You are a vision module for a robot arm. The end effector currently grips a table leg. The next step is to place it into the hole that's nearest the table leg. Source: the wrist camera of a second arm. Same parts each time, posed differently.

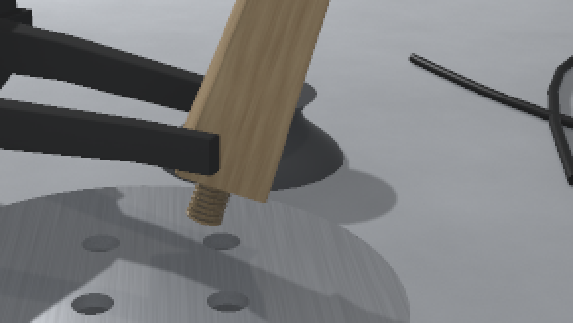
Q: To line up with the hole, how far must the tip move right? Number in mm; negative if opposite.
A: 5.0

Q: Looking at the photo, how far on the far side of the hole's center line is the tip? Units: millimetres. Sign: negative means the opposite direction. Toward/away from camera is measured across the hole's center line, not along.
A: -8.4

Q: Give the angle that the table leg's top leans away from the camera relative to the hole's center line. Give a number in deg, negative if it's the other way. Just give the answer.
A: 3.9
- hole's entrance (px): (221, 241)
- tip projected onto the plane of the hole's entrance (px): (203, 255)
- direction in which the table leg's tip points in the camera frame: [-0.33, 0.86, 0.39]

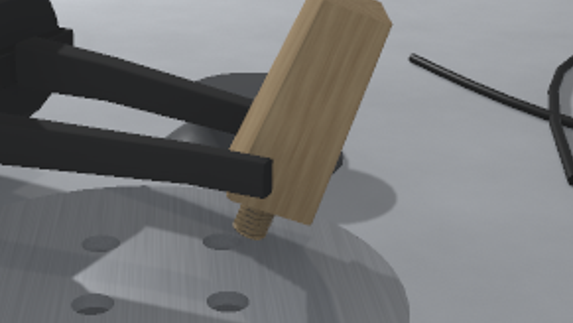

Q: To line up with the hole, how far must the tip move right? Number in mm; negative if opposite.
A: -7.5

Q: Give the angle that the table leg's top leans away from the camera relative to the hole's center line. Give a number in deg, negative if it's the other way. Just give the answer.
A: -3.9
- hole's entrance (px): (221, 241)
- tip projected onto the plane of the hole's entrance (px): (248, 241)
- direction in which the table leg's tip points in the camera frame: [-0.35, 0.78, 0.51]

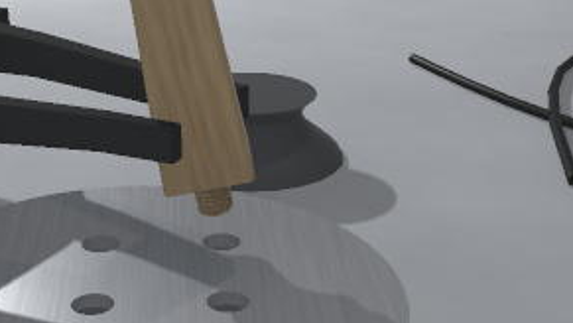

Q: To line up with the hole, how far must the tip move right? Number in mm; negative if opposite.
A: 1.5

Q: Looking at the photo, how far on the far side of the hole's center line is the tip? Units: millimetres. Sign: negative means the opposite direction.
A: 3.4

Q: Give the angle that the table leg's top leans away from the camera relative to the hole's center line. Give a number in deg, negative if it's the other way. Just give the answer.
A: -7.7
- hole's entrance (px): (221, 241)
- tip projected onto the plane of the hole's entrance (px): (216, 236)
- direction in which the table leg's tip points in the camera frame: [0.18, 0.79, 0.58]
